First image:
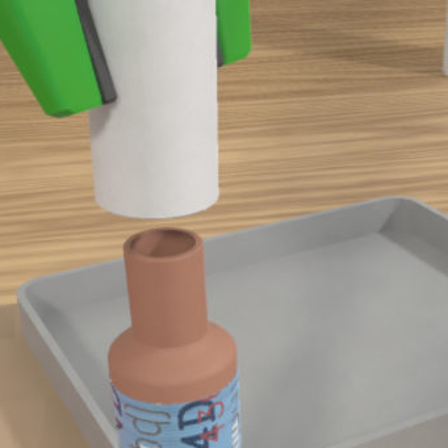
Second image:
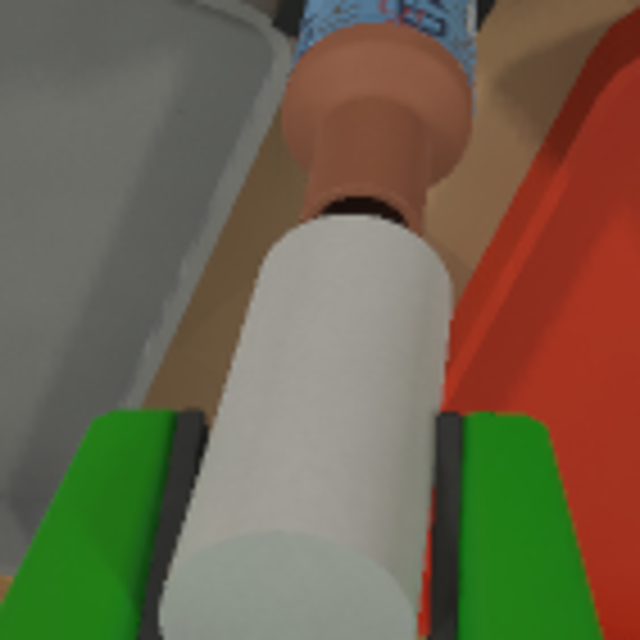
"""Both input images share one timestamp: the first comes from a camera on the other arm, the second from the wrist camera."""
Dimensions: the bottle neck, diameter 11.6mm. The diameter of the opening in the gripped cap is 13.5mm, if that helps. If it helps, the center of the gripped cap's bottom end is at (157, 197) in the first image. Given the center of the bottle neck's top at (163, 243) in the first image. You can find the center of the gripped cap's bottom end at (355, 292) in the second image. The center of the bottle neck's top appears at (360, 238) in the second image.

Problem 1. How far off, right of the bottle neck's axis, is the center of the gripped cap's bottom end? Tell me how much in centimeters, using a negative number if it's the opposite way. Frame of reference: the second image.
0.03
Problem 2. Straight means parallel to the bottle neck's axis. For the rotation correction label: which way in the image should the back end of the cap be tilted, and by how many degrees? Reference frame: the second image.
Right, 2°
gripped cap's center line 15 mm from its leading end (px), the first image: (151, 88)
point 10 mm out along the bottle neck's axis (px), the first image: (157, 176)
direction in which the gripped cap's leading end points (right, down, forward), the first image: [-0.01, 0.85, 0.52]
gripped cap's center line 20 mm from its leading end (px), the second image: (316, 483)
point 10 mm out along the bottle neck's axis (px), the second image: (348, 317)
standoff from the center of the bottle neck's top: 0.70 cm
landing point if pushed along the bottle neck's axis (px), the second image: (363, 239)
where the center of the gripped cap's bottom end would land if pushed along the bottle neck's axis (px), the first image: (161, 243)
